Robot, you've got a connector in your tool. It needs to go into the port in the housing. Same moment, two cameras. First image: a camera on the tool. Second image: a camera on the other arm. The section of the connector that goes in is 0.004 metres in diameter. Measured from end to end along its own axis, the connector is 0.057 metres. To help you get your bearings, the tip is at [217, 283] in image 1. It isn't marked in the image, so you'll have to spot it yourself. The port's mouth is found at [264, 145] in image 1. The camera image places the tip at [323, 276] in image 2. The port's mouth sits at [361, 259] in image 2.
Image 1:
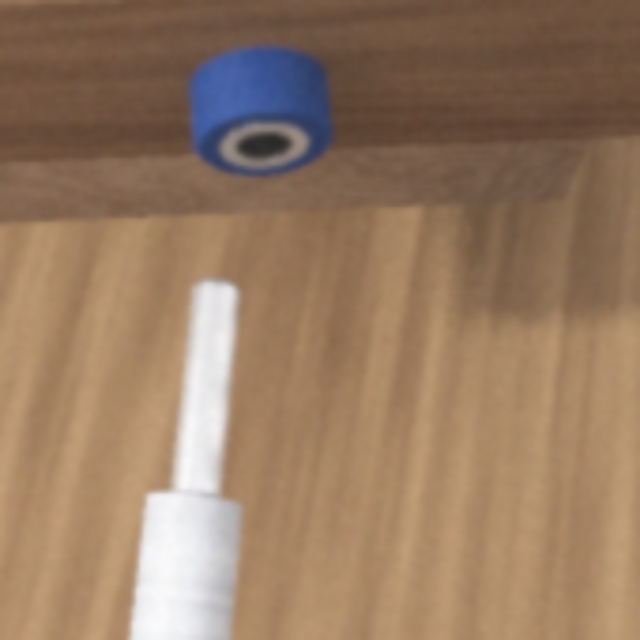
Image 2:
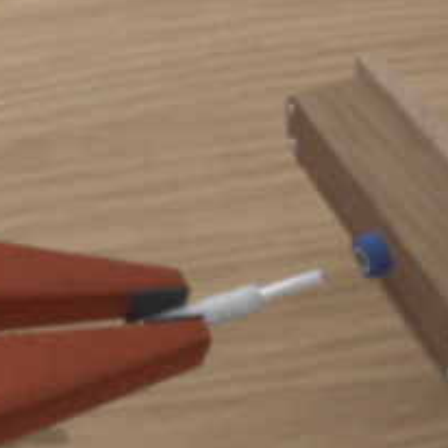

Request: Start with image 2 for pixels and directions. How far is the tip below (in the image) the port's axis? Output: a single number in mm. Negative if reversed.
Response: 0

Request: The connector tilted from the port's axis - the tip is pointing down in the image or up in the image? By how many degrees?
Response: 2° down

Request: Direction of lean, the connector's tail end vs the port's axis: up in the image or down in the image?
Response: up

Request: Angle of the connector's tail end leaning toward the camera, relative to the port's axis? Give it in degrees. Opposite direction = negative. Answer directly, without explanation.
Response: -12

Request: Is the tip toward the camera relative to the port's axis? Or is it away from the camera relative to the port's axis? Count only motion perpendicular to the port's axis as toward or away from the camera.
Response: away

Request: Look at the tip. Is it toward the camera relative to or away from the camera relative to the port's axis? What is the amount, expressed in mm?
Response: 8 mm away

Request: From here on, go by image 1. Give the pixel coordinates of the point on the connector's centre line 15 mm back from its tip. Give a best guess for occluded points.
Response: [198, 464]

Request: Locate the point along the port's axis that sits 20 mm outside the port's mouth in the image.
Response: [285, 375]

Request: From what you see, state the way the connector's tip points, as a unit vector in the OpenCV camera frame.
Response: [0.12, -0.93, 0.35]

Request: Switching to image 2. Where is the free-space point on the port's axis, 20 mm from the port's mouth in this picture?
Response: [292, 286]

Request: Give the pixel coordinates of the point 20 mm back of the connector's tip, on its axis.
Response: [251, 299]

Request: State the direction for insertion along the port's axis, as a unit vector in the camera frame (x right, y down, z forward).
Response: [0.91, -0.33, 0.25]

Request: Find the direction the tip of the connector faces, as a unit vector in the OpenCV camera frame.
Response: [0.95, -0.31, 0.03]

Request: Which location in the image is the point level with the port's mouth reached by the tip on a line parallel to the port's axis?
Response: [353, 264]

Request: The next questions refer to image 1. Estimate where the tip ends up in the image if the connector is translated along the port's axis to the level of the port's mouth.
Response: [210, 184]

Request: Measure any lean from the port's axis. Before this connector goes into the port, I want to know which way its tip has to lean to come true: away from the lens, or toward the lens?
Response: Away from the lens
